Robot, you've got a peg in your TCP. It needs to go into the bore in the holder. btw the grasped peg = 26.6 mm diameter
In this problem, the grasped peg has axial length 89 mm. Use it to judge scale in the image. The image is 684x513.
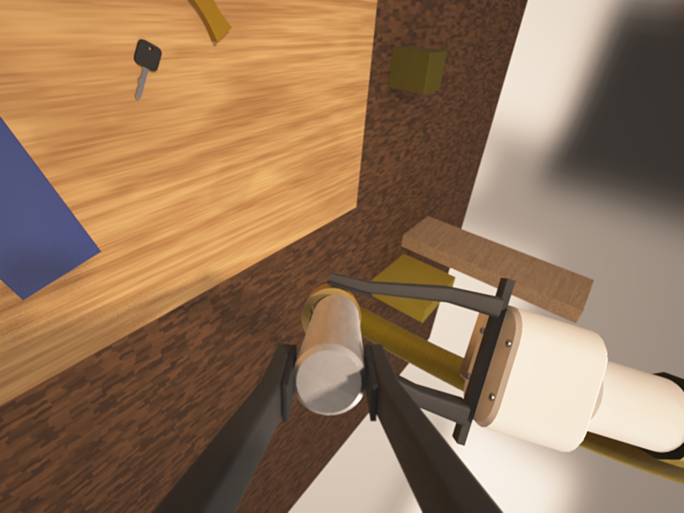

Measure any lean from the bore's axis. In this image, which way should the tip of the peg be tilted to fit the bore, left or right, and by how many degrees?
Left, 2 degrees
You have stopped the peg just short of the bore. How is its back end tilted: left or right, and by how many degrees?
Left, 2°
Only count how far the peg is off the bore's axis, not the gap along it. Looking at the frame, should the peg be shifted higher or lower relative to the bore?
Lower
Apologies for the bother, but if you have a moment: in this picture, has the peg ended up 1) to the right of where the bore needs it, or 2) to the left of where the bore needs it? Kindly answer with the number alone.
1
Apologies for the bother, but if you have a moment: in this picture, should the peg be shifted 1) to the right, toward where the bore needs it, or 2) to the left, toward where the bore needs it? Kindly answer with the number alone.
2
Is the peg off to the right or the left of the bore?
It's off to the right.
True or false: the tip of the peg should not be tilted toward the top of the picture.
True
